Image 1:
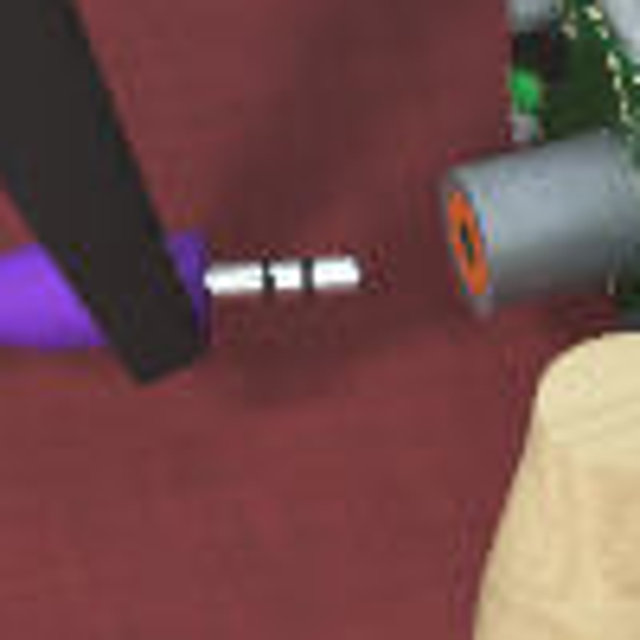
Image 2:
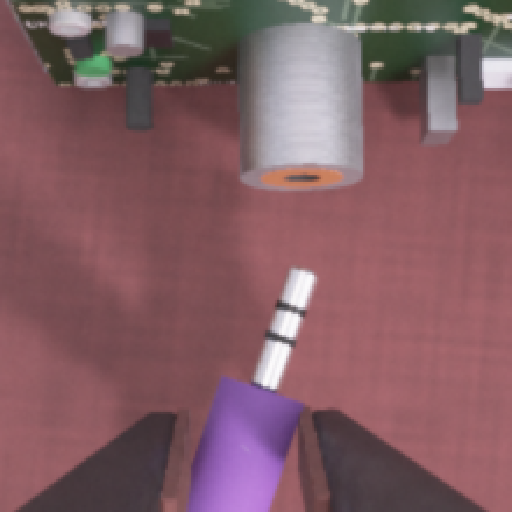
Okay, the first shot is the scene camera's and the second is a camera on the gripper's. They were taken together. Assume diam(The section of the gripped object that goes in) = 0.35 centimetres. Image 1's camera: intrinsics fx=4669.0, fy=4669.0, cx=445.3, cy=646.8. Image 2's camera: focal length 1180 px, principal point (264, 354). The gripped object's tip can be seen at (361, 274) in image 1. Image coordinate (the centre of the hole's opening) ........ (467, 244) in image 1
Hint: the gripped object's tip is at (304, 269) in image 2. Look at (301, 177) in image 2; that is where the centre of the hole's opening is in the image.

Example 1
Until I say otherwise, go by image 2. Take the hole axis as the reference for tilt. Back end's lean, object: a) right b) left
b
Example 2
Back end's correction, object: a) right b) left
a
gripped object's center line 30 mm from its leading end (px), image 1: (28, 298)
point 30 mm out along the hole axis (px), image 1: (149, 330)
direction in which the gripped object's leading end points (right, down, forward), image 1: [1.00, -0.07, -0.06]
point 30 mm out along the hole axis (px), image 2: (307, 449)
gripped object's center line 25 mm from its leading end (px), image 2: (231, 484)
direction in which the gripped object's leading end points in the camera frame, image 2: [0.32, -0.95, 0.02]
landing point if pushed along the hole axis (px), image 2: (302, 178)
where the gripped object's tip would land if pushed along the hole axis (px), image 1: (467, 245)
